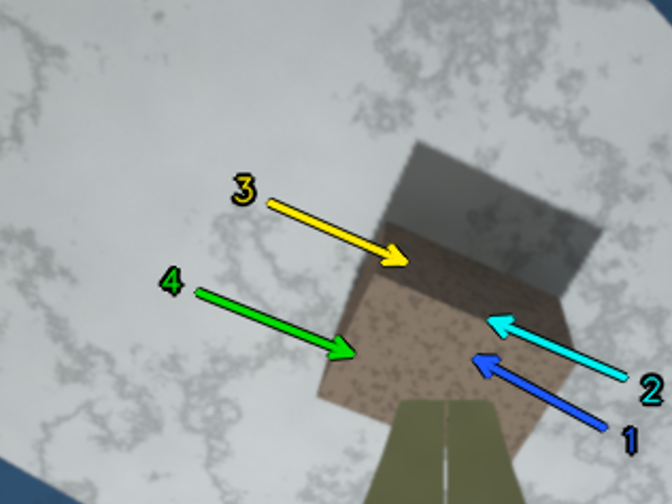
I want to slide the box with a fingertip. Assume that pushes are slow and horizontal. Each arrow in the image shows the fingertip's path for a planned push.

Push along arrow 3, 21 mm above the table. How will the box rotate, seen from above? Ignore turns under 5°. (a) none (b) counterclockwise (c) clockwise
c
